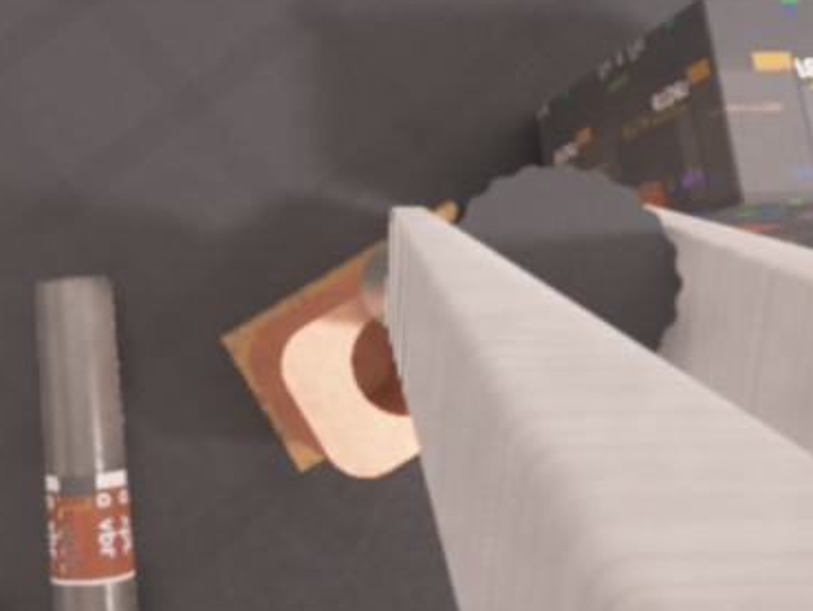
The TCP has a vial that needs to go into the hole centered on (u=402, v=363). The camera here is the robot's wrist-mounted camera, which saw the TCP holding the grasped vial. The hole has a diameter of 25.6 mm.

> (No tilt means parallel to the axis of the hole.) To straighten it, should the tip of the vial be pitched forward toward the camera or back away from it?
The tip should be pitched forward toward the camera.
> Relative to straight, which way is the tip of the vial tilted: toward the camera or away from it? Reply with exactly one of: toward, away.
away
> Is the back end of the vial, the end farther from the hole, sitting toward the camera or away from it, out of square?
Toward the camera
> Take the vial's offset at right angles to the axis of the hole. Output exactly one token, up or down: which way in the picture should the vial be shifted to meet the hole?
down
